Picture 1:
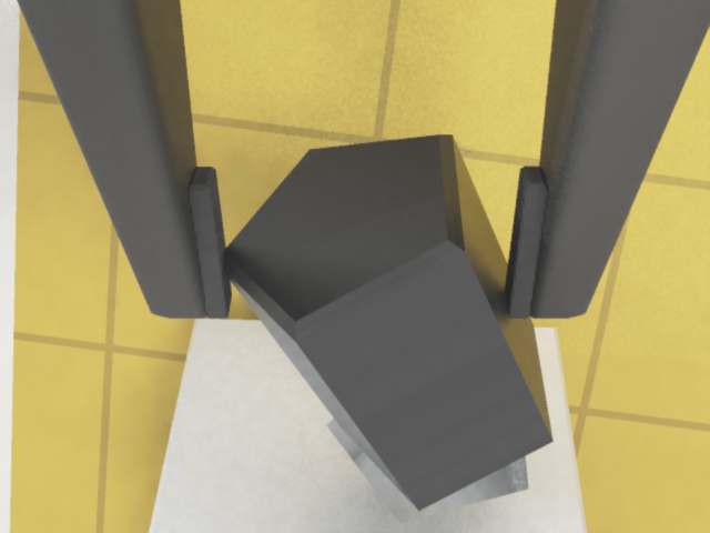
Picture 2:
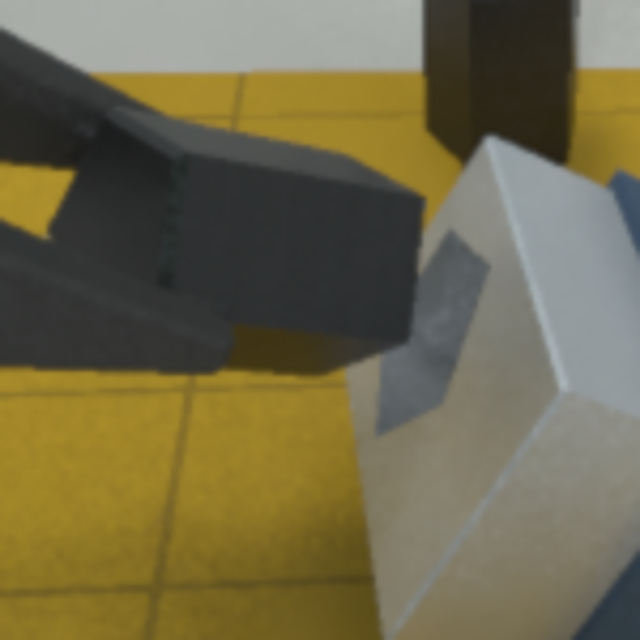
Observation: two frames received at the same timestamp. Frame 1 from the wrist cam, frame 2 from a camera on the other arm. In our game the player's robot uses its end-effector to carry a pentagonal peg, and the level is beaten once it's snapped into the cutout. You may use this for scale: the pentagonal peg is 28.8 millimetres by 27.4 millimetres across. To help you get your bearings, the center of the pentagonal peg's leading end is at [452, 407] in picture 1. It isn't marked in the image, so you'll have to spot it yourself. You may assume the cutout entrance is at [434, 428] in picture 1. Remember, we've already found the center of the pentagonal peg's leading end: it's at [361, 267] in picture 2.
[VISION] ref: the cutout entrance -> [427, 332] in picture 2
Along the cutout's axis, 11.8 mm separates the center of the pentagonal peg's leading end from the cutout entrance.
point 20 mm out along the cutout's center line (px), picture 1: [443, 340]
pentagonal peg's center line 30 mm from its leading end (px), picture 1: [362, 253]
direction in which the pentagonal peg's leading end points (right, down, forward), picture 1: [0.39, 0.65, 0.65]
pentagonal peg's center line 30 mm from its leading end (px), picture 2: [154, 236]
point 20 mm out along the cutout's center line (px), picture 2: [287, 277]
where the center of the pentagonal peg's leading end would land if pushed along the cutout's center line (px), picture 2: [442, 300]
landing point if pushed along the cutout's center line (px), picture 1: [446, 456]
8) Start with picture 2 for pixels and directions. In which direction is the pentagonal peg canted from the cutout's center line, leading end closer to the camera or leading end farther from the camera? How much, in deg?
farther, 20°
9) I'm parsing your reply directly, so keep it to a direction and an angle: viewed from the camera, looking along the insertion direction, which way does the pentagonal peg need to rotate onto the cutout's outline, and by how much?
clockwise 2°
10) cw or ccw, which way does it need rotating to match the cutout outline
cw
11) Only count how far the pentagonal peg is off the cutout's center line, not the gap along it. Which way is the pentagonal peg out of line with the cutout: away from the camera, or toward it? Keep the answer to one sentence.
It is out of line toward the camera.
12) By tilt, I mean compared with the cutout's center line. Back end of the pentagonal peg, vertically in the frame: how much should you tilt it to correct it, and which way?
11°, up
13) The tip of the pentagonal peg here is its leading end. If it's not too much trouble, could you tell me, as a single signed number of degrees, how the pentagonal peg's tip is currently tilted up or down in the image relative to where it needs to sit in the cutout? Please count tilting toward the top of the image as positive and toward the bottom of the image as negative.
+11°
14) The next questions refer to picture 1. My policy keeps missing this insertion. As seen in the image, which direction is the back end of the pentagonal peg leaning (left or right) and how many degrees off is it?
Left, 22 degrees
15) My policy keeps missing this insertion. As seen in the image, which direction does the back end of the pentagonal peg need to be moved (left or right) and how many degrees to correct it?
Right, 22 degrees
